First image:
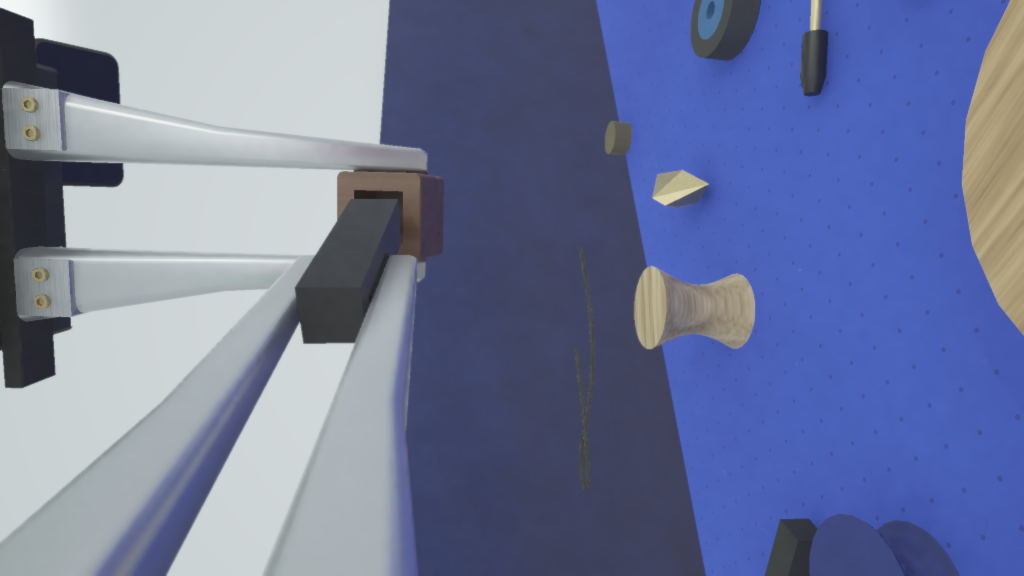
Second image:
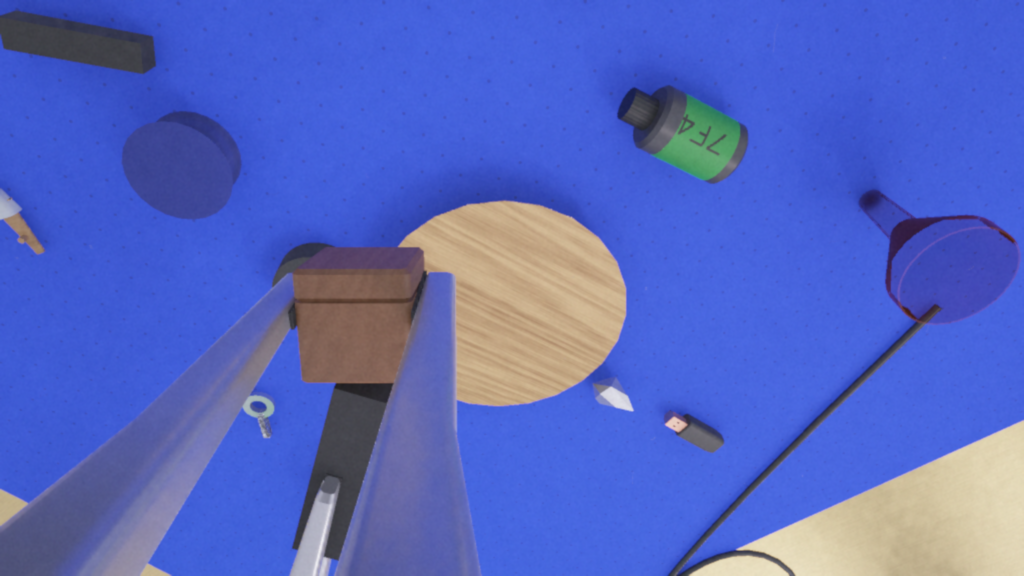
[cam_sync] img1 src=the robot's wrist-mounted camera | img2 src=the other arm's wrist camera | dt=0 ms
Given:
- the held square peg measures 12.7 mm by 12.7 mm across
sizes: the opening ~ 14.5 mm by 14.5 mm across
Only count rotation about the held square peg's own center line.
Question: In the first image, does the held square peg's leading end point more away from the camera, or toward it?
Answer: Away
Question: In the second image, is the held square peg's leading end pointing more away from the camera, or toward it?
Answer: Toward
